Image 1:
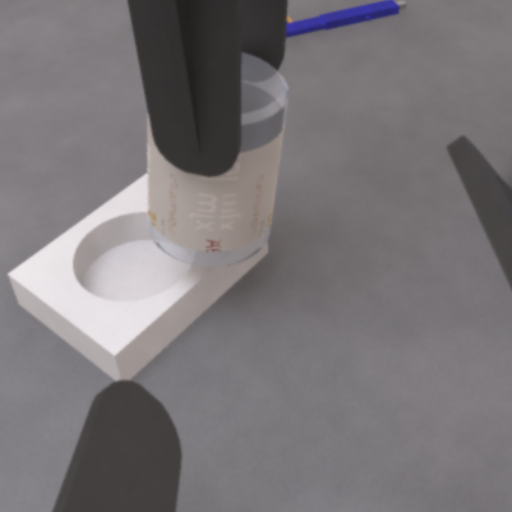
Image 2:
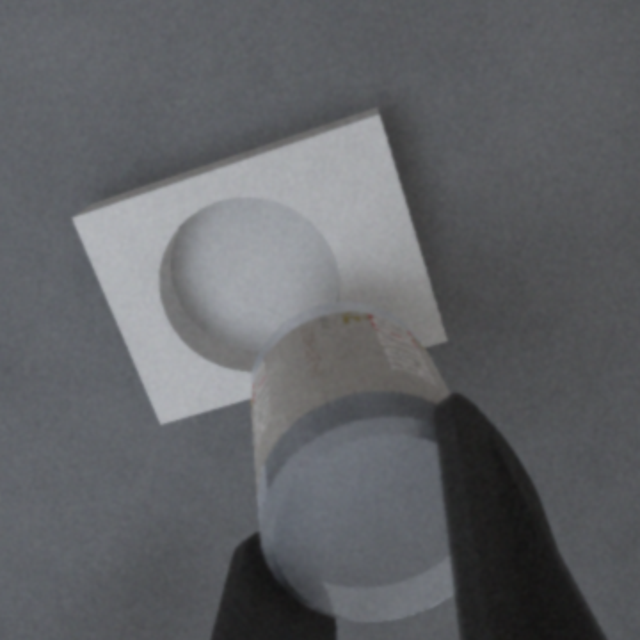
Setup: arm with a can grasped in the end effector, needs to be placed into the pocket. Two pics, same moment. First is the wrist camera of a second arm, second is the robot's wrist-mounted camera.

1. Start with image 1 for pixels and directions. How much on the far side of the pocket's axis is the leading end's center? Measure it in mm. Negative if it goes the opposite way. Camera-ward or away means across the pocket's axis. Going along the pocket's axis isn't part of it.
-8
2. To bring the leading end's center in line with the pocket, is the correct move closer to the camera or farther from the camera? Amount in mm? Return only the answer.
farther, 8 mm
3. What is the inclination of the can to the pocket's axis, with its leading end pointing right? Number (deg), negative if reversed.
-8.3
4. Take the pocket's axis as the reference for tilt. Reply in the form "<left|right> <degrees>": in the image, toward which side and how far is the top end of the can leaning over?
right 8.3
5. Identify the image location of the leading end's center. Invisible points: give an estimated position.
(208, 227)
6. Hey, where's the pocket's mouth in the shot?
(134, 254)
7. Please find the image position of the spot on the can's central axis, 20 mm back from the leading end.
(212, 177)
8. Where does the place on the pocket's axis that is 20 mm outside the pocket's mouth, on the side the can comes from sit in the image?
(124, 209)
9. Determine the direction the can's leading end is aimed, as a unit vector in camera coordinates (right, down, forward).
[-0.07, 0.80, 0.60]
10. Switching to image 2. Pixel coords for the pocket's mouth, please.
(249, 287)
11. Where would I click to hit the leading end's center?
(340, 382)
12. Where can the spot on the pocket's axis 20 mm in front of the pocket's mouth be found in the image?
(238, 317)
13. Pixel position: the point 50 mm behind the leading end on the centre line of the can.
(379, 517)
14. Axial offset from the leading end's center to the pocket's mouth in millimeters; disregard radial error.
14 mm
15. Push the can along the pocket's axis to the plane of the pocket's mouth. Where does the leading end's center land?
(341, 358)
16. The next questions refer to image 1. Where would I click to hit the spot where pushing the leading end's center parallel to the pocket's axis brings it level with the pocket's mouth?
(212, 258)
